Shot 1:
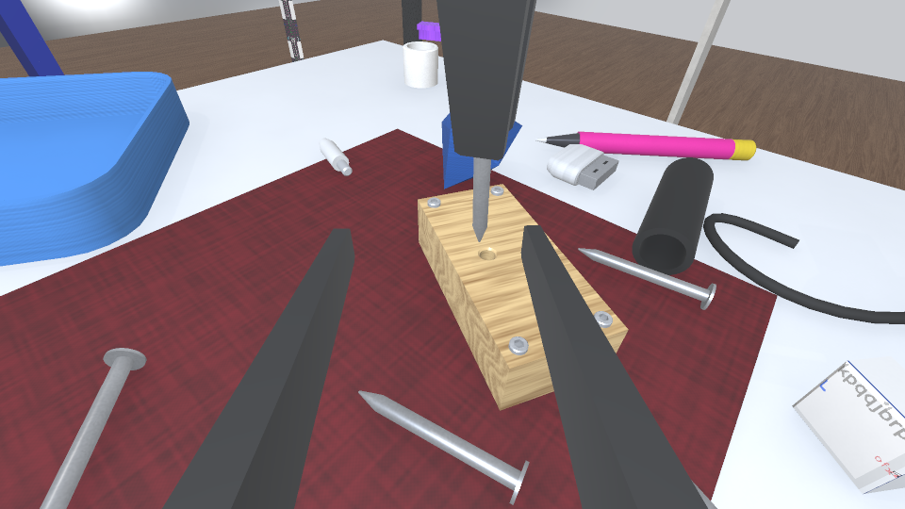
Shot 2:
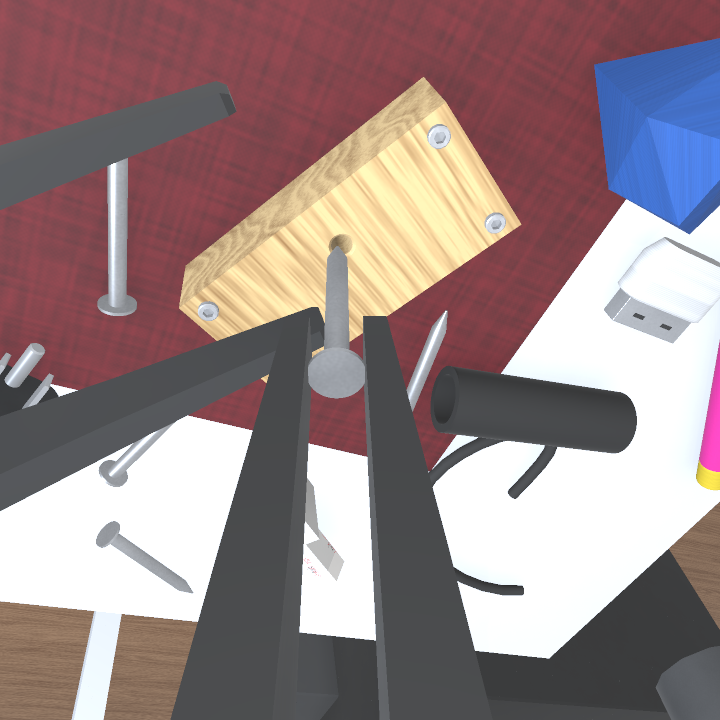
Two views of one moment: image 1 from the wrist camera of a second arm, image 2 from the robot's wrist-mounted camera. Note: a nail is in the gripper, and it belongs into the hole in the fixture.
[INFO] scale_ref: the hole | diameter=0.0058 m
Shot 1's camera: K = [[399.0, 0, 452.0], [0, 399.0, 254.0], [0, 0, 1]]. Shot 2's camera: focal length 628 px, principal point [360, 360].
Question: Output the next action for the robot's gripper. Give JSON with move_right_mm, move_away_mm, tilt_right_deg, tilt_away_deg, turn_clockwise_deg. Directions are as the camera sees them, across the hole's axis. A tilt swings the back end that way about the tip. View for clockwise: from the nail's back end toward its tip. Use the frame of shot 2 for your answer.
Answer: {"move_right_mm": 1.3, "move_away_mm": 3.5, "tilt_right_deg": 6, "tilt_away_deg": 3, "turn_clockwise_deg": 0}
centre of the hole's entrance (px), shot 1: [487, 253]
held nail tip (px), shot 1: [479, 241]
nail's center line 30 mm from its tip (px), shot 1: [482, 169]
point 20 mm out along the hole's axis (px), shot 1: [493, 208]
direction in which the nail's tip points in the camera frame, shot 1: [0.02, 0.67, 0.74]
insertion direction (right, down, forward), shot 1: [-0.03, 0.74, 0.67]
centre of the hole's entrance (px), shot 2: [342, 246]
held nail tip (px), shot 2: [337, 247]
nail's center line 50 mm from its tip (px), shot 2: [336, 365]
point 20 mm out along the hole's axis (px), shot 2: [352, 285]
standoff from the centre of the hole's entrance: 6.5 mm
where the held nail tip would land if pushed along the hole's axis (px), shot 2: [334, 235]
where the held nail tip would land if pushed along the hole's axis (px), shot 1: [477, 255]
